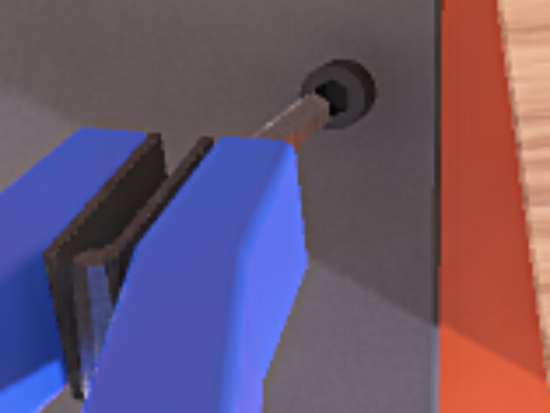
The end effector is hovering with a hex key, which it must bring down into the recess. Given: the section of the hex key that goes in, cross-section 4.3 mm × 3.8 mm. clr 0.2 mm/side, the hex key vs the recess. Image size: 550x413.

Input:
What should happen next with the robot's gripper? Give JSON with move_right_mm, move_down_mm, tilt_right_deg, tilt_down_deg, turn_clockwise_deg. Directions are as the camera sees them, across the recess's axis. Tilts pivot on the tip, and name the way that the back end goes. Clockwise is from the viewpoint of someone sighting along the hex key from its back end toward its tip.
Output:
{"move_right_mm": 0.0, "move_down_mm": 0.0, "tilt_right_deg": 3, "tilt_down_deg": -4, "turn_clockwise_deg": 0}
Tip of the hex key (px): (314, 109)
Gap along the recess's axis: 8.5 mm
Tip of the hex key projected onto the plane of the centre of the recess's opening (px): (332, 98)
